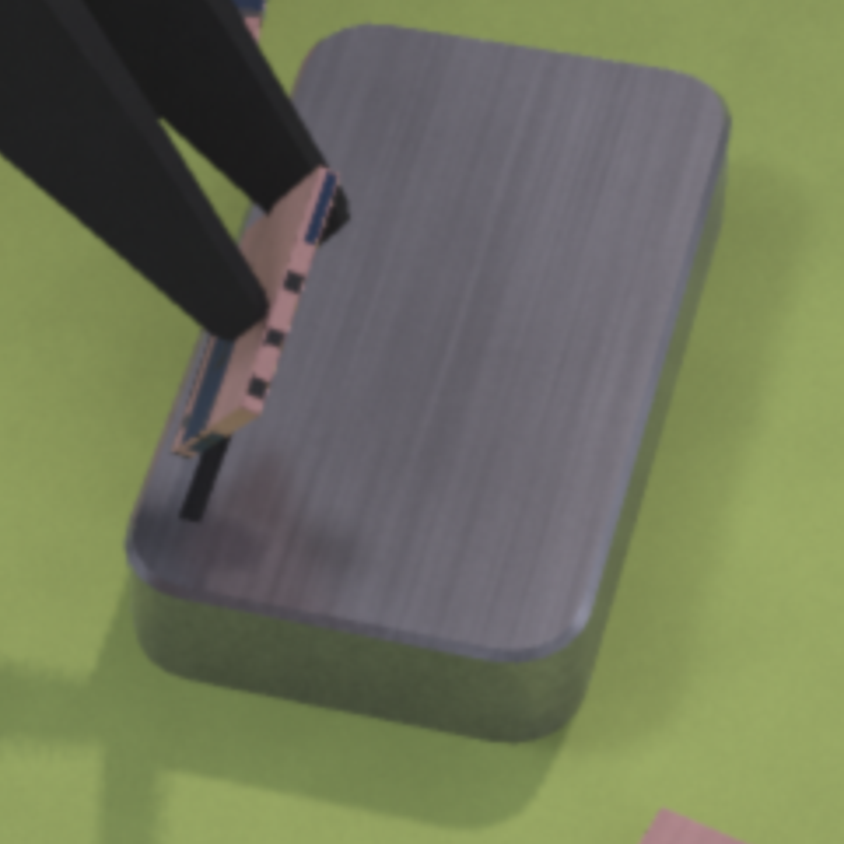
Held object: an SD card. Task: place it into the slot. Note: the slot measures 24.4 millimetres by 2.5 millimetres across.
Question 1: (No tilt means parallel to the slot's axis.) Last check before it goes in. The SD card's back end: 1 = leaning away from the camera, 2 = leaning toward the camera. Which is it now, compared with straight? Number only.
2
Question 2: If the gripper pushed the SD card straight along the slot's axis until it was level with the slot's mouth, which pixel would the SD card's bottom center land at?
(222, 419)
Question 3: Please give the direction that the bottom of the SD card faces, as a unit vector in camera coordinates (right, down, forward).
[-0.17, 0.03, 0.98]
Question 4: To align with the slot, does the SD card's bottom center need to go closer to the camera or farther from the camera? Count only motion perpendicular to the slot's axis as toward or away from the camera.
closer
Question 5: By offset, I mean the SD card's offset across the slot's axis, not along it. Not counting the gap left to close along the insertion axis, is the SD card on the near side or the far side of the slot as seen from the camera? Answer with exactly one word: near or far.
far
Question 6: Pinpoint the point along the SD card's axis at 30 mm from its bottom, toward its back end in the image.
(285, 294)
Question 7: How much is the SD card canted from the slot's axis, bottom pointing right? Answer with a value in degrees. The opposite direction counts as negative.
-13
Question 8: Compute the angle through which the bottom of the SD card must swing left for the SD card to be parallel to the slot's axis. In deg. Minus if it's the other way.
-13
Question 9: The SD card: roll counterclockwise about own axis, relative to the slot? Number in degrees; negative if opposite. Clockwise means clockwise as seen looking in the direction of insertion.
0
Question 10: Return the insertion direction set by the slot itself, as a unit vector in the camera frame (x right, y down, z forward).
[0.09, 0.55, 0.83]
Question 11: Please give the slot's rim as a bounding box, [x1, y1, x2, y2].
[177, 340, 265, 523]
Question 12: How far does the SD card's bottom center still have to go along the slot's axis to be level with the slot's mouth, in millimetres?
12 mm
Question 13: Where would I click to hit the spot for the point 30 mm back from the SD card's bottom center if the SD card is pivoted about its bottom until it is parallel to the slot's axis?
(200, 136)
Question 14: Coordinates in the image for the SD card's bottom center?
(216, 345)
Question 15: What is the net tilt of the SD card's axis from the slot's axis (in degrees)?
35 degrees
